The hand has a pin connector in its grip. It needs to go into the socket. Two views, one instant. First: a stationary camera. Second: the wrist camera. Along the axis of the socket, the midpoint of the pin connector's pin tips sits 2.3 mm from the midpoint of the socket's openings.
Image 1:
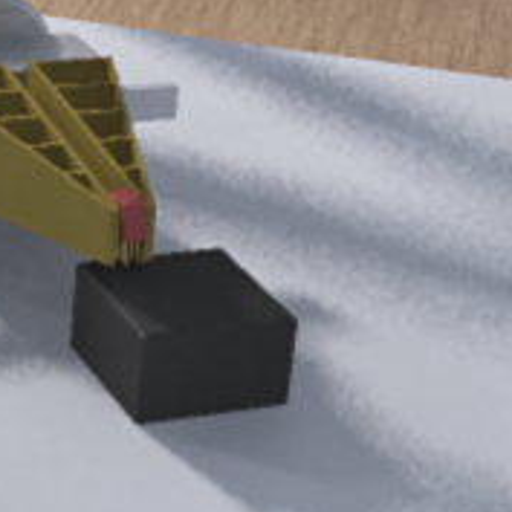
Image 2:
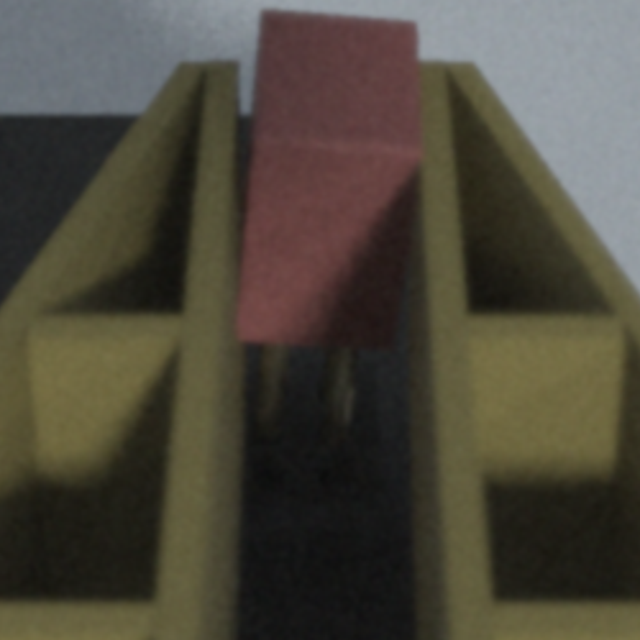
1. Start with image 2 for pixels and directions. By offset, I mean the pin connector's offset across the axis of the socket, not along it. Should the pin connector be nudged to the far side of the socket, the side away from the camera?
No
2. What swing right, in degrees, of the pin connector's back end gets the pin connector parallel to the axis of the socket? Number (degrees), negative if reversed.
-6
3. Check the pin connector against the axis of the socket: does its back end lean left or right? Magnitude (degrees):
right, 6 degrees
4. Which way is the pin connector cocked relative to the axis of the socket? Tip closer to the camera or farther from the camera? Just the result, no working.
farther
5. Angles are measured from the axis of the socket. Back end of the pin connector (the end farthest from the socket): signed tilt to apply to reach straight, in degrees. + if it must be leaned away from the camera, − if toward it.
2°
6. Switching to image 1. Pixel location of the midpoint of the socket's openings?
(126, 264)
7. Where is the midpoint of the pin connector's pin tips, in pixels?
(128, 258)
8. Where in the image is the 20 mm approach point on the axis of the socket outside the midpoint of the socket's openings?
(132, 204)
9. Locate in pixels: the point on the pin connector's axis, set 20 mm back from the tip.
(126, 198)
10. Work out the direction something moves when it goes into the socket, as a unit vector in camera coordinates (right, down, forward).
[-0.07, 0.90, 0.42]
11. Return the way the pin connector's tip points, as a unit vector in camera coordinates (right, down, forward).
[0.04, 0.91, 0.42]
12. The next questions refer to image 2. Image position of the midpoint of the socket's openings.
(301, 431)
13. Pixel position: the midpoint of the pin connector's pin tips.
(301, 390)
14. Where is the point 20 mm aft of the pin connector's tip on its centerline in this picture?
(338, 86)
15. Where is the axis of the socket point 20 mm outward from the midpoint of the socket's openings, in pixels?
(298, 123)
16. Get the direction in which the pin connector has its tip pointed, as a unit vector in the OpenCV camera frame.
[-0.10, 0.77, 0.63]
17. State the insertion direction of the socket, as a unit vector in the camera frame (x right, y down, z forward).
[0.00, 0.80, 0.60]
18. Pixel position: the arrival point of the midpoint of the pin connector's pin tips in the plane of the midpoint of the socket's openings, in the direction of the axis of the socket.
(301, 422)
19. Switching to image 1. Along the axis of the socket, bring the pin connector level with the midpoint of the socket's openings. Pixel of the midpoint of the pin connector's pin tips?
(127, 265)
